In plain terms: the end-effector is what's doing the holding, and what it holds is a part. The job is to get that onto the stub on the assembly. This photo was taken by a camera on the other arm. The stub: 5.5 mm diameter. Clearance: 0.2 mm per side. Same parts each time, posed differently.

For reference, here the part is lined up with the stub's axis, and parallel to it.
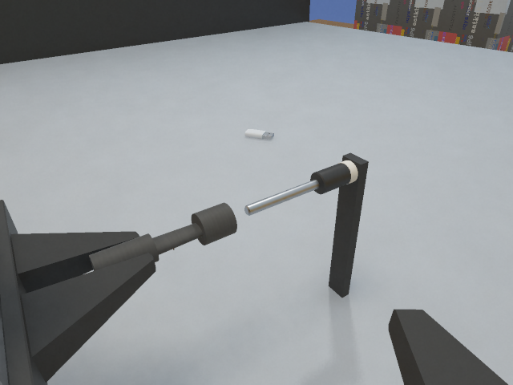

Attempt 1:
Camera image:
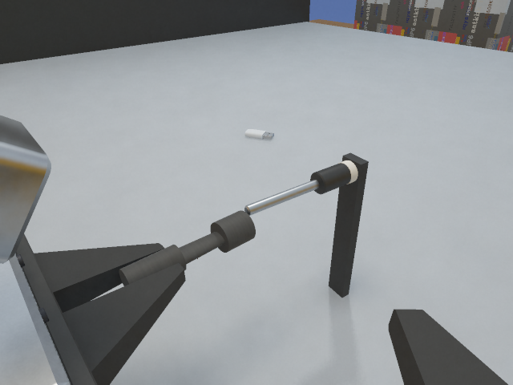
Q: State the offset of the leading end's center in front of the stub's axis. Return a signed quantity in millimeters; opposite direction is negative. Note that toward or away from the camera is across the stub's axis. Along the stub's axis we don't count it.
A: -4

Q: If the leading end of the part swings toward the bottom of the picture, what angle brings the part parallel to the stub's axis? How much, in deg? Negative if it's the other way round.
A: 3

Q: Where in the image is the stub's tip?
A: [246, 211]

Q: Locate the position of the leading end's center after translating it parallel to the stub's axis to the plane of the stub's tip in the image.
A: [247, 224]

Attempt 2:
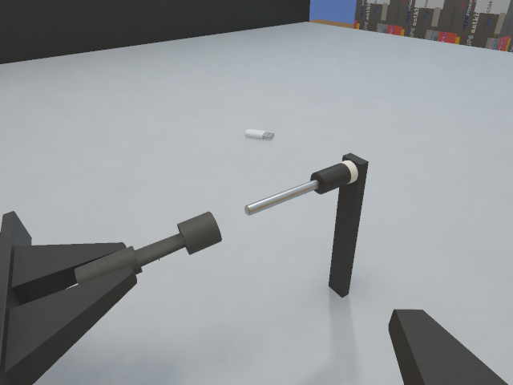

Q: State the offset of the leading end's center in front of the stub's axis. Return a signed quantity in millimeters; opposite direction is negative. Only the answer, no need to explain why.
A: -3

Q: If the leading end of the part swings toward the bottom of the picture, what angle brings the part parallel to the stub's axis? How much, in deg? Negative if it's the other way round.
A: 1

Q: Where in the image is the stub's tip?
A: [246, 211]

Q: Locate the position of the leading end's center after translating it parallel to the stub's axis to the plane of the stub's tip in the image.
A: [245, 214]

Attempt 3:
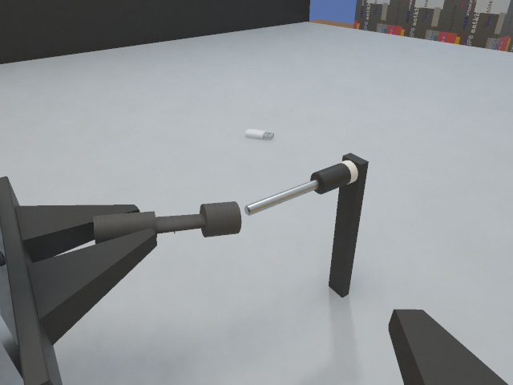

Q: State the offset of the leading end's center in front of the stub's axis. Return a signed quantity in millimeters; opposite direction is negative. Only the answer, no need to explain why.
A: 1

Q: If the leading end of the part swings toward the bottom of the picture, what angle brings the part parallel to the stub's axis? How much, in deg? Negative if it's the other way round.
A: -15

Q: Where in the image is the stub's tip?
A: [246, 211]

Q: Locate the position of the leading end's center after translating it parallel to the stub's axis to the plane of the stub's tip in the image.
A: [248, 212]

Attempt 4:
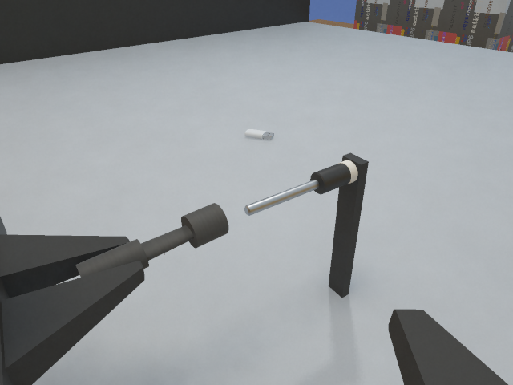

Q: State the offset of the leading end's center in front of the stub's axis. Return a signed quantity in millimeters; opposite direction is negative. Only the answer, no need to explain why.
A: 3

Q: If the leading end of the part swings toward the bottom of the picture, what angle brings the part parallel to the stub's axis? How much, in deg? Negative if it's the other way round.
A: 3

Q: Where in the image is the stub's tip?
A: [246, 211]

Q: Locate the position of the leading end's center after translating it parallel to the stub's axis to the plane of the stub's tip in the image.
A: [247, 207]

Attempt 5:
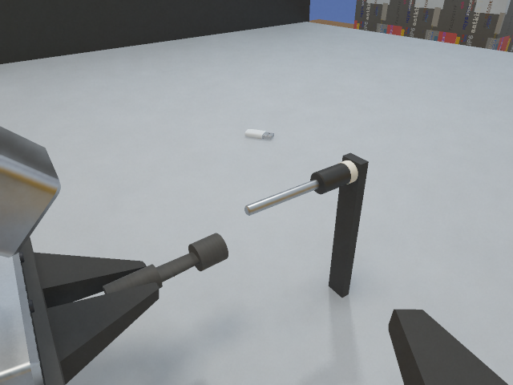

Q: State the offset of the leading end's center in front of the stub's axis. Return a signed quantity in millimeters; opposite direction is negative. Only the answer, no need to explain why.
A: -32

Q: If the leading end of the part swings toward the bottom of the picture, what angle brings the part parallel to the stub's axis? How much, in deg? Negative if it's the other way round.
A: 2

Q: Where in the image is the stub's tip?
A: [246, 211]

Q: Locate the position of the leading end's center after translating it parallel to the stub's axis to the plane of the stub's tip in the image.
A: [233, 240]

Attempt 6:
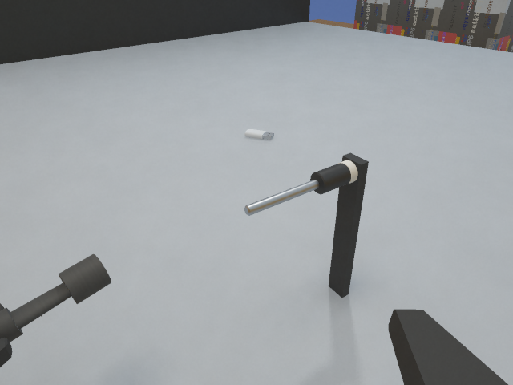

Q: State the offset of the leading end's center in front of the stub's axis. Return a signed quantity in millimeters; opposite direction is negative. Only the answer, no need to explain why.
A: -21

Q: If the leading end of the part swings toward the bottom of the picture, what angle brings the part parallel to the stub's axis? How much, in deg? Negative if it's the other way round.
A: 11

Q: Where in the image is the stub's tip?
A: [246, 211]

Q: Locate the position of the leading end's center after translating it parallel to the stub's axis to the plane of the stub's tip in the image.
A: [231, 217]

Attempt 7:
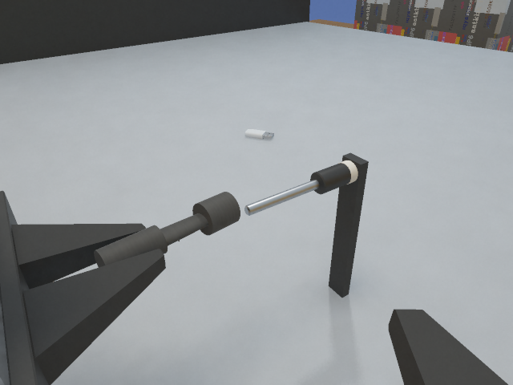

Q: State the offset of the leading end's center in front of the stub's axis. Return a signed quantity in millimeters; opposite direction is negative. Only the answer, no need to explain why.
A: 2

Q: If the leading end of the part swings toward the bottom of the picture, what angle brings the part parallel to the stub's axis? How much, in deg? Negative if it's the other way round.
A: 4

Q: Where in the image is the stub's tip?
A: [246, 211]

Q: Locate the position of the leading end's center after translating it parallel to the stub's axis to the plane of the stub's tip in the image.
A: [244, 201]
